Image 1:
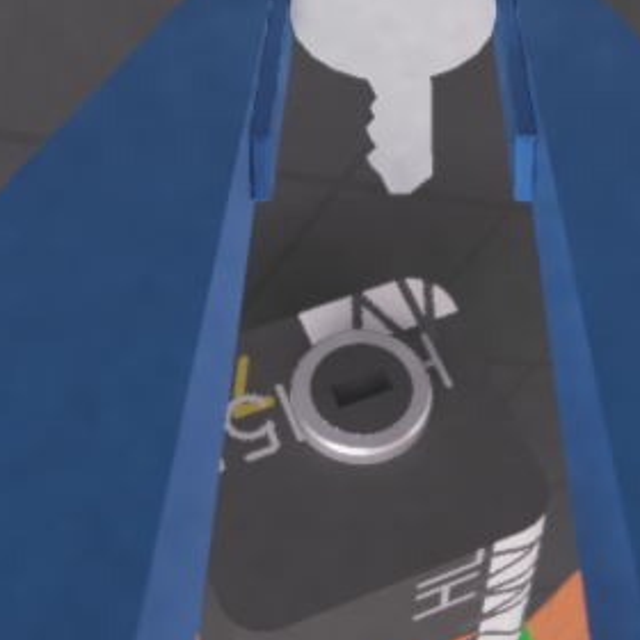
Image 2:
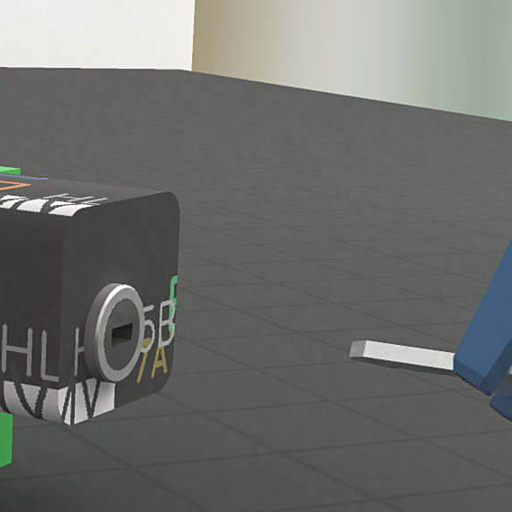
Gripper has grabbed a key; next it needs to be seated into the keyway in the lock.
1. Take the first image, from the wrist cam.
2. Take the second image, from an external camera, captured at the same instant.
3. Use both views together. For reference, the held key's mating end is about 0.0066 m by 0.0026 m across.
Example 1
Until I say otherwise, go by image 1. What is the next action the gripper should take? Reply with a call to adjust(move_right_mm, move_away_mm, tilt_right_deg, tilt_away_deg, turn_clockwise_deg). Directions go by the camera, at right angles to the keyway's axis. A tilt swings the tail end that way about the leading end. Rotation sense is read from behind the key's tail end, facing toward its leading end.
adjust(-2.6, 2.7, 4, 1, -23)
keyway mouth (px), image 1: [361, 388]
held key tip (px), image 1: [399, 182]
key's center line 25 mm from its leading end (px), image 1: [393, 18]
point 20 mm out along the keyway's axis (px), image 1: [367, 291]
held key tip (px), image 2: [352, 350]
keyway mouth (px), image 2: [121, 334]
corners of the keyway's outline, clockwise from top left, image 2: [111, 328], [132, 322], [131, 340], [111, 346]
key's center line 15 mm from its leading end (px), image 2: [442, 364]
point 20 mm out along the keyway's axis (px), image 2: [224, 350]
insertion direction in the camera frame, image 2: [-0.87, -0.13, 0.47]
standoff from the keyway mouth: 43.4 mm
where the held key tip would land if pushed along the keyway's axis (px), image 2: [119, 315]
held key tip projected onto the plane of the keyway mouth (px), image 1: [381, 409]
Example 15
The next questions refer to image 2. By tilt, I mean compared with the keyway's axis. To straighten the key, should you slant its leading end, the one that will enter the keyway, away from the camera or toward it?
away
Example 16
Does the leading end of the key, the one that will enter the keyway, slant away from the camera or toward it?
toward
